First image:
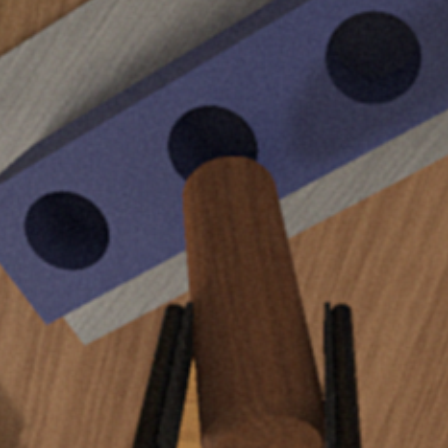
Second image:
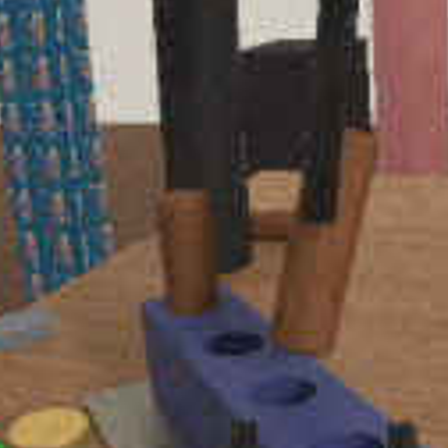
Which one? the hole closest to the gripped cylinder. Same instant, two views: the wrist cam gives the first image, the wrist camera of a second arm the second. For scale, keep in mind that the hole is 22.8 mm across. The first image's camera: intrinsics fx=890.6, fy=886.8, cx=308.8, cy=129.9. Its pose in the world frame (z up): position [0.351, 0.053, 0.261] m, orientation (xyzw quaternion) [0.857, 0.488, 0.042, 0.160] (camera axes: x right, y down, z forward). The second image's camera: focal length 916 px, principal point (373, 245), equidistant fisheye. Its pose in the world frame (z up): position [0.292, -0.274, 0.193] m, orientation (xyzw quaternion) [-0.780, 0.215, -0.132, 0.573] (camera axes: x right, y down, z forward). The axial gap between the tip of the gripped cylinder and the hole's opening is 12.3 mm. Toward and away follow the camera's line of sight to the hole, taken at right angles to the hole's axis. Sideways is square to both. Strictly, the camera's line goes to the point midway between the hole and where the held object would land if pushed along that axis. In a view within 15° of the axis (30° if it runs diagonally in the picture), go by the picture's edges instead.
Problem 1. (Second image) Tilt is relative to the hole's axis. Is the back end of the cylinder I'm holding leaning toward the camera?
No.
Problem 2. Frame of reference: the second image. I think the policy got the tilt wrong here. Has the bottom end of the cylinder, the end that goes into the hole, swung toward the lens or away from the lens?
toward
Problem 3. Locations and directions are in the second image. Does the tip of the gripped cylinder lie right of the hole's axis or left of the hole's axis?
Right
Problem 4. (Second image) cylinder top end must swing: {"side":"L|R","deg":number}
{"side":"L","deg":16}
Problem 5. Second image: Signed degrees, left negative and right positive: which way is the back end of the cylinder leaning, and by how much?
+16°
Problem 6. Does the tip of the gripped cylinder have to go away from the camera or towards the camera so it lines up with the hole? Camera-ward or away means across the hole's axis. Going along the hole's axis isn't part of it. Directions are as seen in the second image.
Towards
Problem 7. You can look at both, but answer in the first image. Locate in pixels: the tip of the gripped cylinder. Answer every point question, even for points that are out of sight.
(229, 190)
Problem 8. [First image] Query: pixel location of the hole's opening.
(212, 149)
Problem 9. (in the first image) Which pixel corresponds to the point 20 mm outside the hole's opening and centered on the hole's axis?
(196, 178)
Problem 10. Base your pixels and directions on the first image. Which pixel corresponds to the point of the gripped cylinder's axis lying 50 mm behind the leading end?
(252, 345)
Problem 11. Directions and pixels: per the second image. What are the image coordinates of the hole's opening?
(282, 390)
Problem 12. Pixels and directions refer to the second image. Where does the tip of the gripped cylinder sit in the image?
(299, 349)
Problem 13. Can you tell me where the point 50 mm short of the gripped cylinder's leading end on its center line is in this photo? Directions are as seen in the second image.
(331, 202)
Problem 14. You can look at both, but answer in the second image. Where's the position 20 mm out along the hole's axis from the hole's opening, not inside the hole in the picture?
(277, 335)
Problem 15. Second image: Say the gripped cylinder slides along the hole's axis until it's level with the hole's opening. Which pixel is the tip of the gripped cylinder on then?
(302, 382)
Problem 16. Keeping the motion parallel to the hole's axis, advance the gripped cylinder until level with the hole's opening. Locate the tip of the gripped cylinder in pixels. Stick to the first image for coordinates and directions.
(237, 172)
